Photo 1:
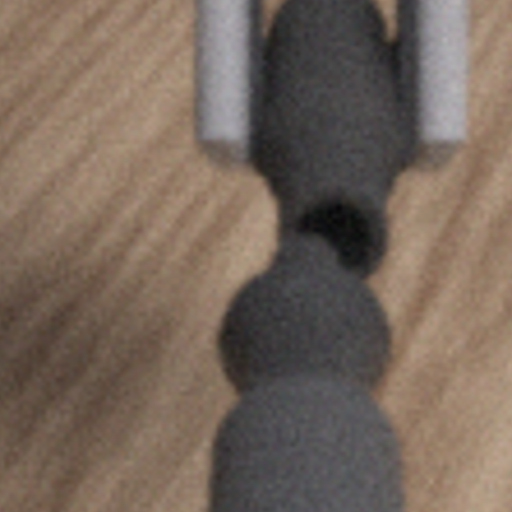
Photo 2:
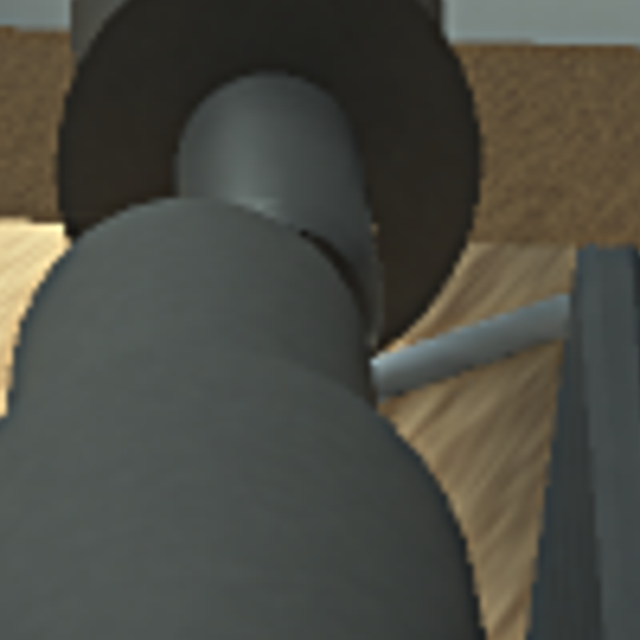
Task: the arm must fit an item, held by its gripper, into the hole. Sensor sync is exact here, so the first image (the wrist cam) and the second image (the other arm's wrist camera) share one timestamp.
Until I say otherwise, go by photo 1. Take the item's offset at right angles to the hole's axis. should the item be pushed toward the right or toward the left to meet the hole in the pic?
toward the right

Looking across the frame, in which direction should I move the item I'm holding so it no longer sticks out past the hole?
To the right.
